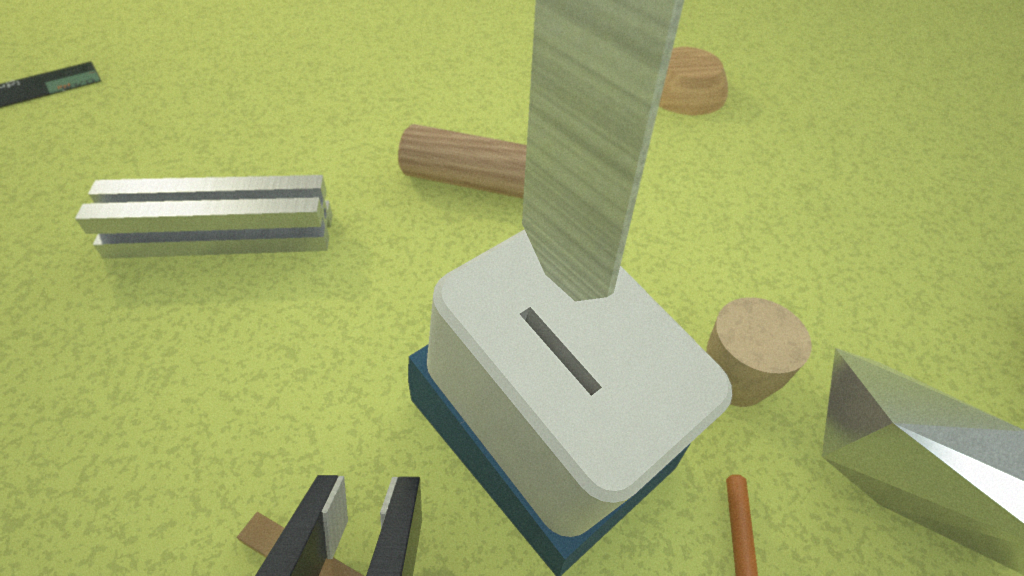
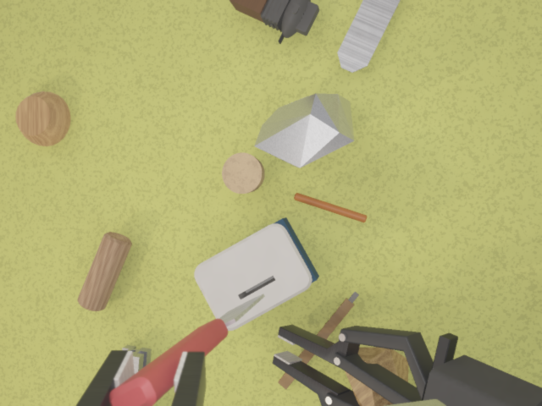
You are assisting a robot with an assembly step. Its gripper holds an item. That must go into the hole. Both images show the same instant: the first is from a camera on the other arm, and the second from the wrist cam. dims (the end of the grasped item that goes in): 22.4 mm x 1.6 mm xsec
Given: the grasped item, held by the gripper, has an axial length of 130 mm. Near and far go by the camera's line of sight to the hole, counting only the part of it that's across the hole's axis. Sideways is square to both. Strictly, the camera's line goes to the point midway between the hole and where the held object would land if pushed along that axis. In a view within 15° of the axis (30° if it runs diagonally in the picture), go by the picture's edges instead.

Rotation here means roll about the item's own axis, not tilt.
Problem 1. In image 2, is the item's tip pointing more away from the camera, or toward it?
away

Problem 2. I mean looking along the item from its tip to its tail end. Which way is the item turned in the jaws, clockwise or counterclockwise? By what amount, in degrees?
clockwise, 29 deg

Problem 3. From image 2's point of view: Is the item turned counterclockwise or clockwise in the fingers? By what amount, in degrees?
counterclockwise, 29 deg

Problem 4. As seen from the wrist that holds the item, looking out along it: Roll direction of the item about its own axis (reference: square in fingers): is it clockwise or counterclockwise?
counterclockwise

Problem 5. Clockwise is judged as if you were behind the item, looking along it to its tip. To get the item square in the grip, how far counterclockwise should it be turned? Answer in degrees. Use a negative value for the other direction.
-29
